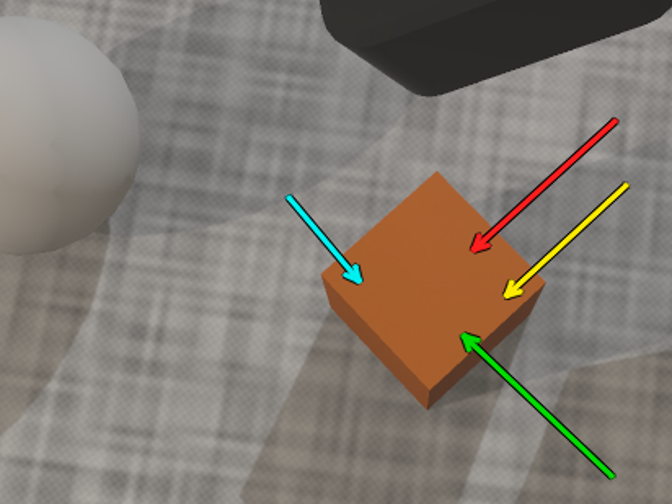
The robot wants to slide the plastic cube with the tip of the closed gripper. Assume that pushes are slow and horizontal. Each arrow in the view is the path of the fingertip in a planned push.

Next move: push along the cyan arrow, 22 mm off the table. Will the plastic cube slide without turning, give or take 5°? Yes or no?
No
